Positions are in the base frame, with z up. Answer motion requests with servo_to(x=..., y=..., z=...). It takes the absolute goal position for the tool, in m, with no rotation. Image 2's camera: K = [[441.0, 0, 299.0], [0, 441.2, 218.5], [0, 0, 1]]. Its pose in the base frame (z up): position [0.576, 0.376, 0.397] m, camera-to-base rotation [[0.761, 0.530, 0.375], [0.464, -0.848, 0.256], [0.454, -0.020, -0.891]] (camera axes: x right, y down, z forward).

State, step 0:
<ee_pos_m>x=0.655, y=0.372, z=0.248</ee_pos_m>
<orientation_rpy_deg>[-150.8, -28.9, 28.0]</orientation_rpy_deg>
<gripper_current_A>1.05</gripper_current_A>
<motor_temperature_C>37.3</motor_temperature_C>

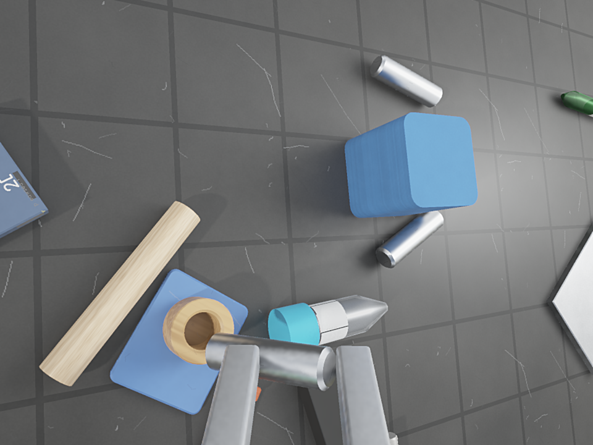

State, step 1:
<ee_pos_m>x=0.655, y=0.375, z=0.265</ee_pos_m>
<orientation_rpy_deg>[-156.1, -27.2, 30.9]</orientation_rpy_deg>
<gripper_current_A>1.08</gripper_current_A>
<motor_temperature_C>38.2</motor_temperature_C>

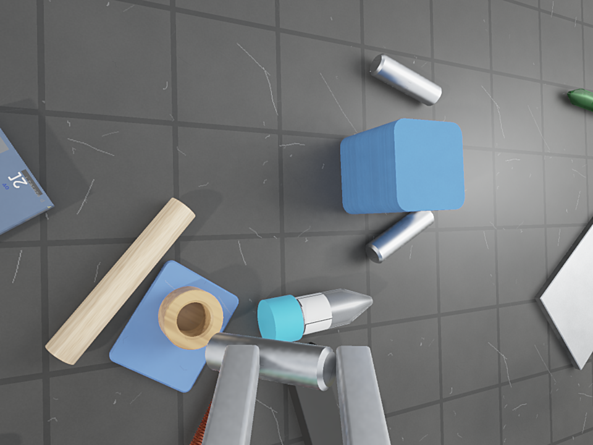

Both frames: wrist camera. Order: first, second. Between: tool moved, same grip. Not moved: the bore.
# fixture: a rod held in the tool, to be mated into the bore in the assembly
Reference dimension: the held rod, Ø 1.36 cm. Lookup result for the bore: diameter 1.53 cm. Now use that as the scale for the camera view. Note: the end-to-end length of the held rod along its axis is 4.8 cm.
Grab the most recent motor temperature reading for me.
38.2 C
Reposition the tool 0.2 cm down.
servo_to(x=0.655, y=0.375, z=0.263)
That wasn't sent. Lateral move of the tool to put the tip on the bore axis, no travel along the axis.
servo_to(x=0.653, y=0.380, z=0.265)
